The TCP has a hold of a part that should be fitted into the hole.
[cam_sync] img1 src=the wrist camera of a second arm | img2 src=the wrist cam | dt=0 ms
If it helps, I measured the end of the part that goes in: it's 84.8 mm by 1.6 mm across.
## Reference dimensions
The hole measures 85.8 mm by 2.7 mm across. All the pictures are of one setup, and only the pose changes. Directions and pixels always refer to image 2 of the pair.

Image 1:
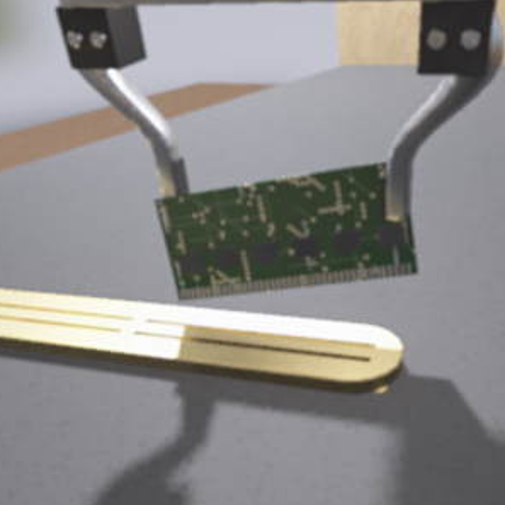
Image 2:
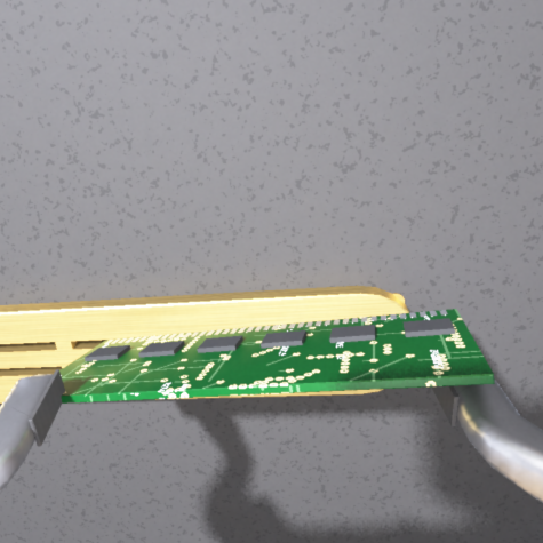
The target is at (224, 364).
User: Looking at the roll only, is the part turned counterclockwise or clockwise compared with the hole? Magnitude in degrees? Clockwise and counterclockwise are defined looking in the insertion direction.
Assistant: 6° counterclockwise

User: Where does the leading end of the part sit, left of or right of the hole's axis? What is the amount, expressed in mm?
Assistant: 9 mm right

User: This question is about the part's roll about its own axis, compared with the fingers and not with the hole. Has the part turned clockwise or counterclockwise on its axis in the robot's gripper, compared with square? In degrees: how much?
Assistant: 5° counterclockwise

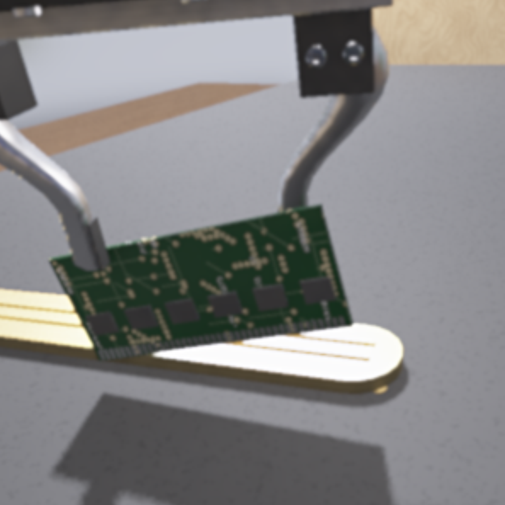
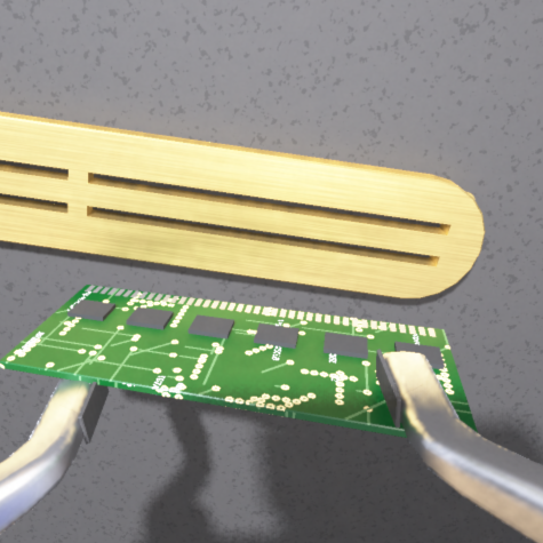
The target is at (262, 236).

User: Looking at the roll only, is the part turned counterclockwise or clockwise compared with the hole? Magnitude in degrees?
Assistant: 7° counterclockwise

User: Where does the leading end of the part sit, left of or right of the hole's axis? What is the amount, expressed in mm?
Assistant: 4 mm left

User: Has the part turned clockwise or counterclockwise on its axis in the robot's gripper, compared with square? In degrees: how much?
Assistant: 8° clockwise
